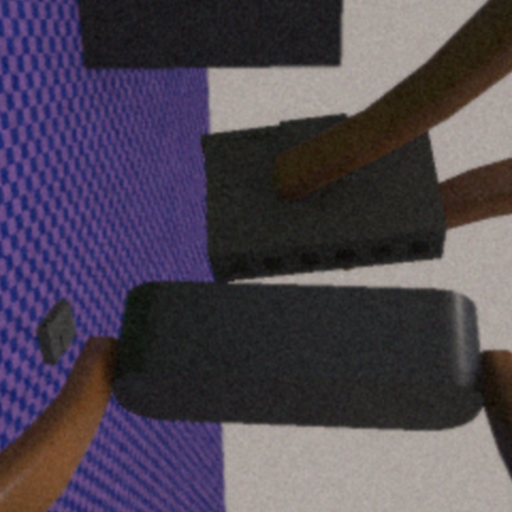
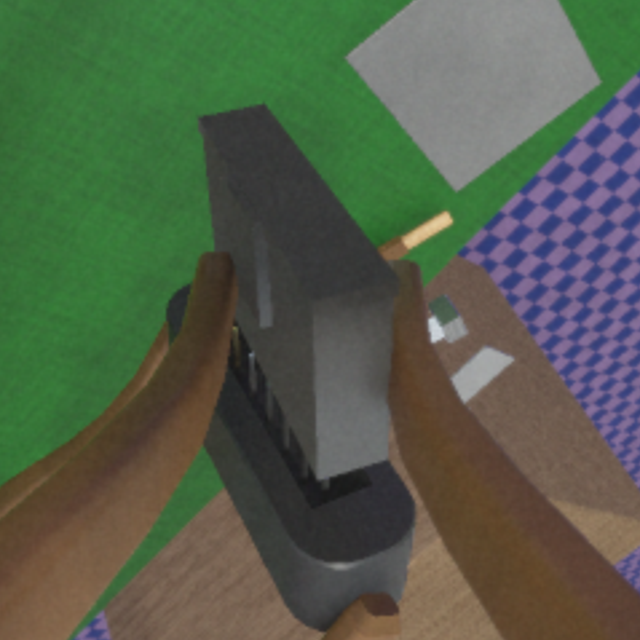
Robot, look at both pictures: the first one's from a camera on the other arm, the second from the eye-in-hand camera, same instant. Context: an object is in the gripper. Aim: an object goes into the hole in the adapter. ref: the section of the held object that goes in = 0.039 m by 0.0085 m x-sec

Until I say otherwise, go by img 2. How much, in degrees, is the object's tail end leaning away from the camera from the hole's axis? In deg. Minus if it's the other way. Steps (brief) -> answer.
If it were straight, the object would be seen about 43° from end-on
It's seen about 48° from end-on
Its tail end leans 48 - 43 = 5° away from the camera, so its leading end points toward the camera
So: 5
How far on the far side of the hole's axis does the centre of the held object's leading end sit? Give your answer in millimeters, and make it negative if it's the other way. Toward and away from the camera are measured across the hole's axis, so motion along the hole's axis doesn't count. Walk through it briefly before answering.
Img 2: leading end at (293, 363), hole at (277, 389)
Img 1: leading end at (326, 257), hole at (290, 313)
Let g be the gap along the axis, d the offset away from img 2's camera, and s the offset to the right in img 2
s ≈ 2.2 mm
In img 2 it looks 3.3 mm out along the axis: 0.66 g + 0.75 d - 0.01 s = 3.3
In img 1 it looks 9.6 mm out along the axis: 0.85 g - 0.23 d - 0.47 s = 9.6
Solving: g = 11.1 mm, d = -5.3 mm
So: -5.3
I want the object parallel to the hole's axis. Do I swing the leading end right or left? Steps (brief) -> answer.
Leading end at (293, 363)
20 mm back along its center line: (287, 234)
If it were straight, that would be at (295, 243)
The difference has a component of 8.4 px left
At about 8.75 px/mm, that's 8.4 / 8.75 = 1.0 mm
Its tail end leans asin(1.0 / 20) = 3° that way, so its leading end points right
So: Left
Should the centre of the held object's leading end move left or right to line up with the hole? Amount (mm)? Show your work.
Leading end at (293, 363), hole at (277, 389)
Gap along the axis ≈ 11.0 mm
Pushed straight in, it lands at (292, 419)
Its miss has a component of 15.7 px right
Scale that way ≈ 7.28 px/mm
Offset = 15.7 / 7.28 = 2.2 mm
So: 2.2 mm left
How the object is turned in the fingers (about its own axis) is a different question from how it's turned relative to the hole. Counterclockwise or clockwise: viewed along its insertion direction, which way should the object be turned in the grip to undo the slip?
It should be turned clockwise in the grip.
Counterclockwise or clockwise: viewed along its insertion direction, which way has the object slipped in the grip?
It has slipped counterclockwise in the grip.
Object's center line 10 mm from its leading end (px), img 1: (321, 210)
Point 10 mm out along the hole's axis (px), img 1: (292, 262)
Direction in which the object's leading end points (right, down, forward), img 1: [0.05, 0.89, -0.45]
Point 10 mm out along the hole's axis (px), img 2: (277, 339)
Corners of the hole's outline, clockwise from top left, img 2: (196, 310), (249, 293), (373, 484), (311, 509)
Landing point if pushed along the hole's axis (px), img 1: (325, 314)
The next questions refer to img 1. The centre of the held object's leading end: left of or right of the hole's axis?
Right
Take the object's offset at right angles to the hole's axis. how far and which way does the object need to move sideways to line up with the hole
5.7 mm left
